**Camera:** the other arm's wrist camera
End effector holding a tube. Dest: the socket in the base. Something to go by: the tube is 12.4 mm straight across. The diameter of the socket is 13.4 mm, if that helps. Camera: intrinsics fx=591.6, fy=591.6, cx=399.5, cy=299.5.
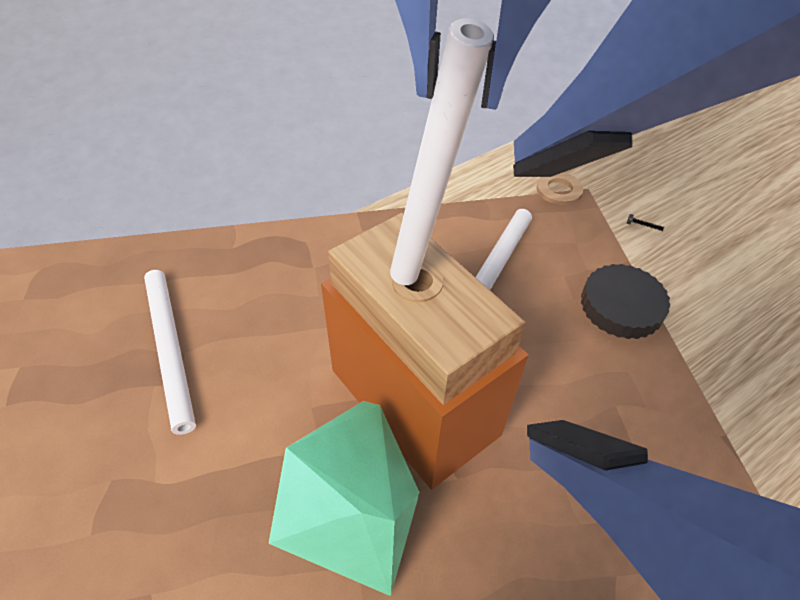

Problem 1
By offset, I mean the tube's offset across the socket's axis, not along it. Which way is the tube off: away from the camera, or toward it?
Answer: away
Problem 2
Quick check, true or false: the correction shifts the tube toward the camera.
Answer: True
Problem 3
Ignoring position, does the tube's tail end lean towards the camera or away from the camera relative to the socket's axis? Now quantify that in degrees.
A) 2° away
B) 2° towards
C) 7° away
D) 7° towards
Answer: D
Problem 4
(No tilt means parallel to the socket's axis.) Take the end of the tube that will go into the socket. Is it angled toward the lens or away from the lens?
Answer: Away from the lens
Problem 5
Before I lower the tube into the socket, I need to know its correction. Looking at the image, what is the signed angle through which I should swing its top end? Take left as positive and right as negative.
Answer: 8°
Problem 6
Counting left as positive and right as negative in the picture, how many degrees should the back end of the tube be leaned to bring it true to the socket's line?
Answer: 8°
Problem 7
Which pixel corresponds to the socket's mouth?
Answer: (417, 279)
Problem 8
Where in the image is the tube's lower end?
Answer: (404, 273)
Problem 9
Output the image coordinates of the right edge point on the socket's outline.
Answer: (433, 280)
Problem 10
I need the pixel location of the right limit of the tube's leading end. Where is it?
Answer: (418, 274)
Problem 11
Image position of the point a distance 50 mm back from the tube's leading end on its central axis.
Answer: (425, 196)
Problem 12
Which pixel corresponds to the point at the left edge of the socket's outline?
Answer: (402, 279)
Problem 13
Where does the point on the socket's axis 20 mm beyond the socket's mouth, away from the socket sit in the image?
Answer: (419, 247)
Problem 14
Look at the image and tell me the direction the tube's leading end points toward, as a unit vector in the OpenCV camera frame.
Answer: [-0.15, 0.52, 0.84]
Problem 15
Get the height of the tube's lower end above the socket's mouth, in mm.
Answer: 1.3 mm
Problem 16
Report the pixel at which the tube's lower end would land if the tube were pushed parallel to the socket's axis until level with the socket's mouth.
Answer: (404, 275)
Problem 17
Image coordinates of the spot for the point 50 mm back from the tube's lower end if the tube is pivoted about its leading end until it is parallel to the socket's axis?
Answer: (407, 182)
